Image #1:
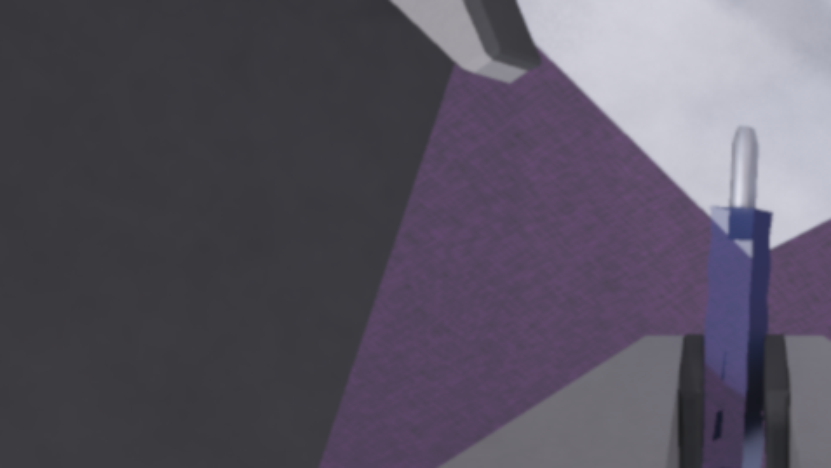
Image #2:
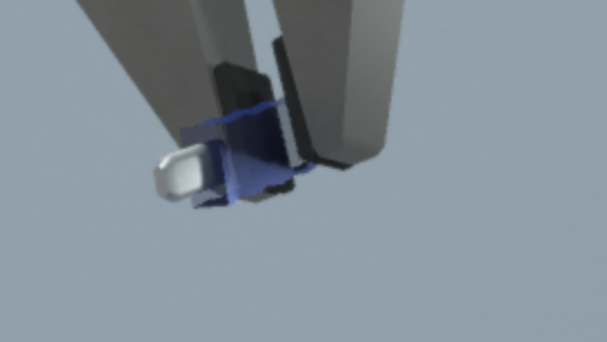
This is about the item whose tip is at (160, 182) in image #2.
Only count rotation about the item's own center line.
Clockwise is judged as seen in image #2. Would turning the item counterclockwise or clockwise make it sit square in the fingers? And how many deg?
Counterclockwise, 15°
